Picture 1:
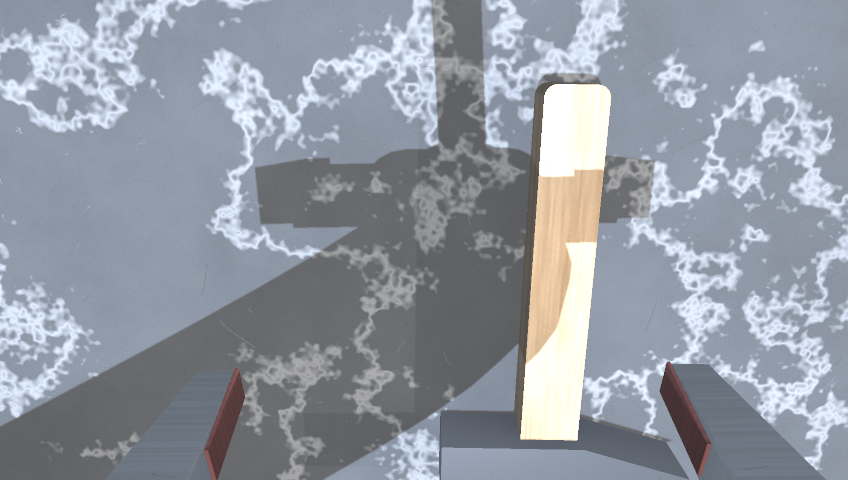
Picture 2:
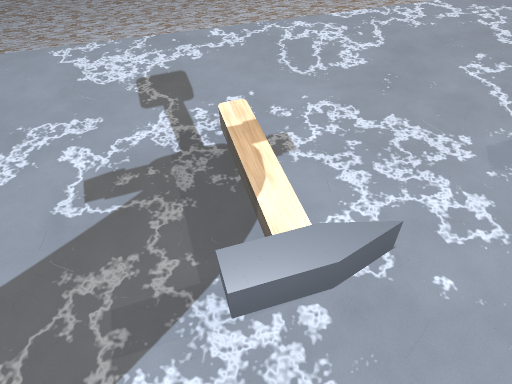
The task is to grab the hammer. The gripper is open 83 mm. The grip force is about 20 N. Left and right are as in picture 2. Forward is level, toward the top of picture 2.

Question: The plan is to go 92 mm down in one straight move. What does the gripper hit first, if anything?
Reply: Nothing
